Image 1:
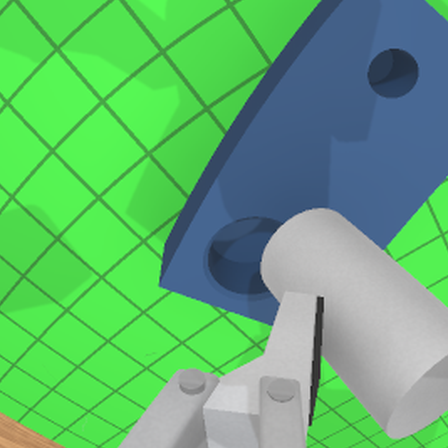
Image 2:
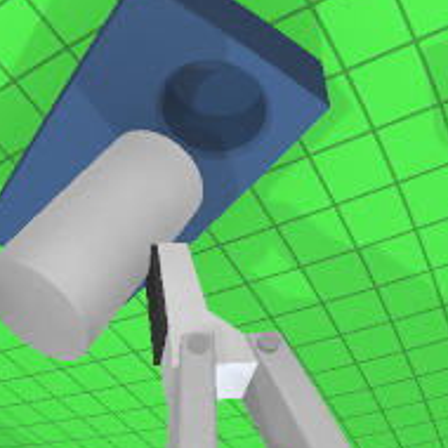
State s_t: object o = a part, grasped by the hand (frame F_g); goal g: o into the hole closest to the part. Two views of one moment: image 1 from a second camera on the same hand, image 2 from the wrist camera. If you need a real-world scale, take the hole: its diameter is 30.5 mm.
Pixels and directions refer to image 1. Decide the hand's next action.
Tilt the part's back end 19° left and 6° towards the camera, pivoting on its tip. Move the part 16.7 mm left and 9.4 mm away from the camera. Then slide it straight in.
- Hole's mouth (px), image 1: (253, 261)
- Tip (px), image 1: (307, 254)
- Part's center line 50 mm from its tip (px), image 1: (420, 372)
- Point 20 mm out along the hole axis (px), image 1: (259, 299)
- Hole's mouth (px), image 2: (213, 112)
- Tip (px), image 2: (154, 177)
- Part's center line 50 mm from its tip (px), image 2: (49, 293)
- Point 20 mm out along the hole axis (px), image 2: (208, 154)
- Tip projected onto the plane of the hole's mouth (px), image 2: (162, 142)
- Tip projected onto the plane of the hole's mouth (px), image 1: (297, 225)
